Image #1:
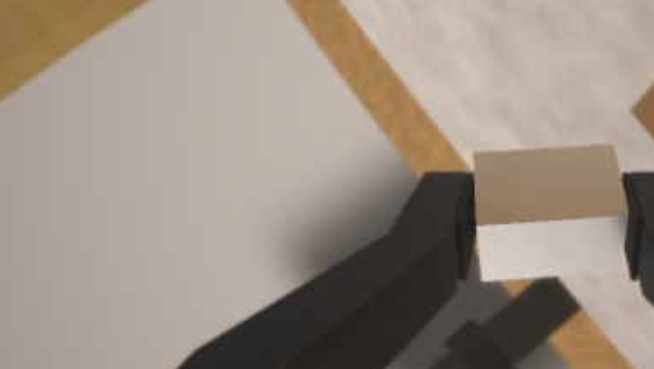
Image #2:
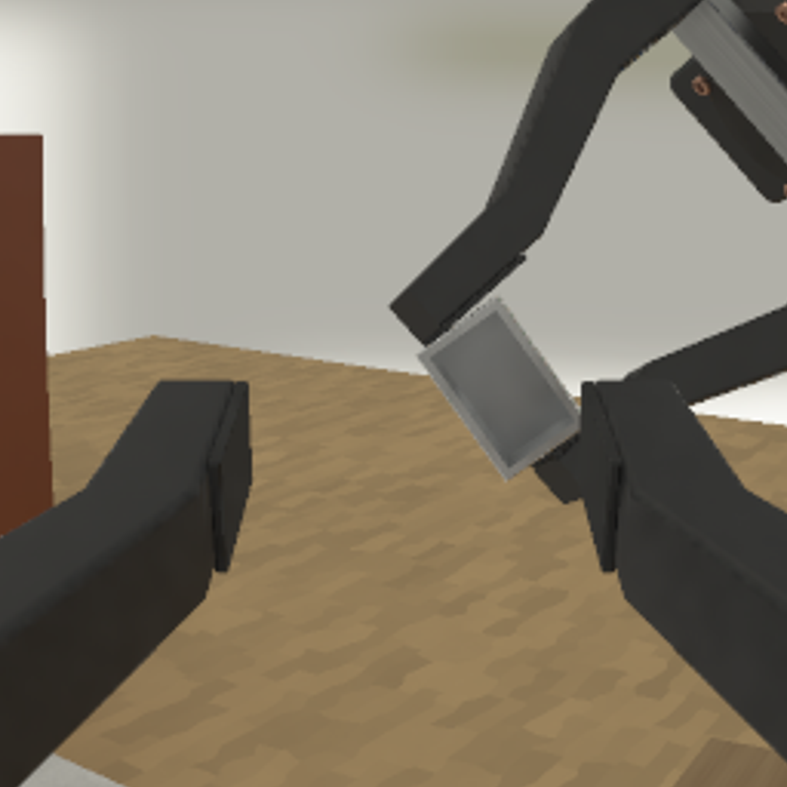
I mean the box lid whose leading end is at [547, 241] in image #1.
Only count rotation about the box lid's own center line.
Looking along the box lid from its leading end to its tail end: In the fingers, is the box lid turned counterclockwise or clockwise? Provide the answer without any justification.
Clockwise
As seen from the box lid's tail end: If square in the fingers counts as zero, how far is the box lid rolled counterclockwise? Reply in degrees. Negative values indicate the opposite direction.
6
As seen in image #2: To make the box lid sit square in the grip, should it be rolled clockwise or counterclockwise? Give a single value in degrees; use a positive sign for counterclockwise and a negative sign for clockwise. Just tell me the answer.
6
